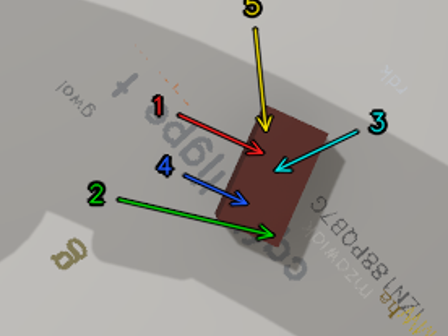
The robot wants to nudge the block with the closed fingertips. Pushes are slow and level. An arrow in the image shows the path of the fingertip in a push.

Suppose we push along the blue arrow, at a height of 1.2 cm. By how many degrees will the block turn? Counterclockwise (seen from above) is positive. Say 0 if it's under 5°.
25
